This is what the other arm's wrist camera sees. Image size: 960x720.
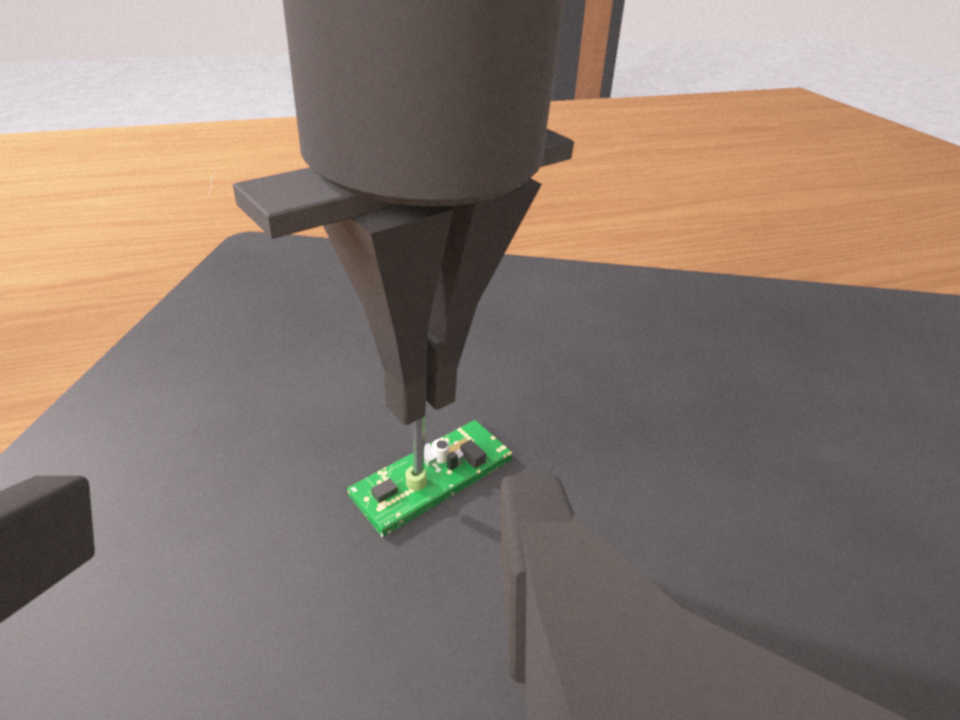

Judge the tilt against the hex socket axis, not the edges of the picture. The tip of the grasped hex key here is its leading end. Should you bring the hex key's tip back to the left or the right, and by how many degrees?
The right, 2°
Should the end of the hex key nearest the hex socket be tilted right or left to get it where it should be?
right
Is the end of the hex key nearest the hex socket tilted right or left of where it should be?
left
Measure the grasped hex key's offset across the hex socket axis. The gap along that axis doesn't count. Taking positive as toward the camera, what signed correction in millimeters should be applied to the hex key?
-2.1 mm
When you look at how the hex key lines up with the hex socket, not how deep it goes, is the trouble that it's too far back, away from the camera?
No
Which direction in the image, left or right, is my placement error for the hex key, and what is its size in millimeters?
Right, 1.0 mm
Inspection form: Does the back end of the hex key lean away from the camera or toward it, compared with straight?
The back end leans 2° toward the camera.
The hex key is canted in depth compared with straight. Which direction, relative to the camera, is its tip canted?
Away from the camera
